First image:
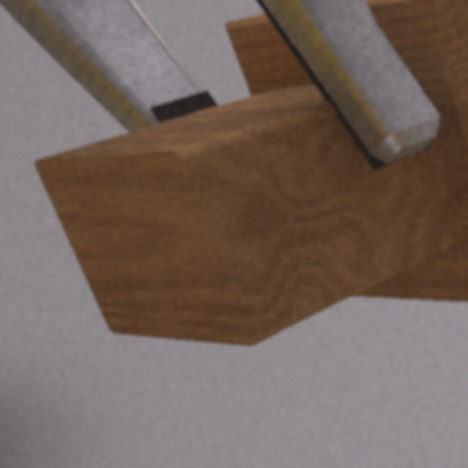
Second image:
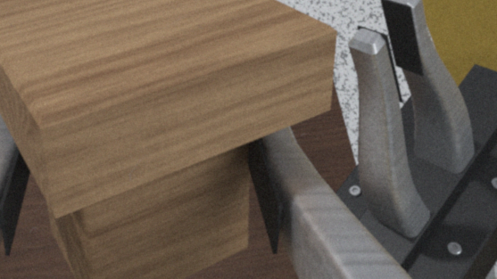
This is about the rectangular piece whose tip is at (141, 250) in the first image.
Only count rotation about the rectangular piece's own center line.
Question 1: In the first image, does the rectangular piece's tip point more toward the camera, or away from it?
Toward
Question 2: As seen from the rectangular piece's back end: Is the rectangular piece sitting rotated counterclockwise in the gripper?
Yes
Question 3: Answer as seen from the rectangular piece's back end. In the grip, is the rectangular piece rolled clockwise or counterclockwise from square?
Counterclockwise
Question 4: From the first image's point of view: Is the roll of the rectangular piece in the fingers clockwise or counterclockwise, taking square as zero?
Clockwise
